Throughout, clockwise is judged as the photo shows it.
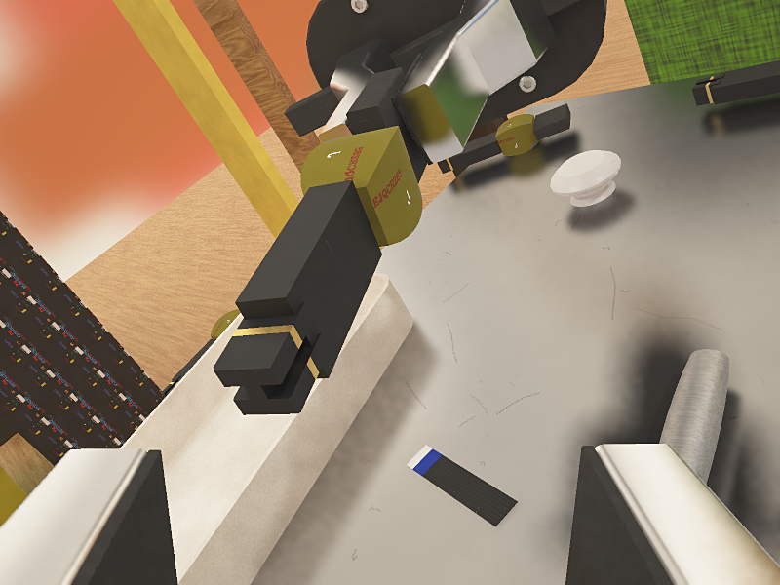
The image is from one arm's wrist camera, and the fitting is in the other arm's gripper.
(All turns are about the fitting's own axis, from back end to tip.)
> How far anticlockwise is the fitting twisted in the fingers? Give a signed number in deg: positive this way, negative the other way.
-13
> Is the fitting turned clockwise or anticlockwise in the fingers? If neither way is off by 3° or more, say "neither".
Clockwise
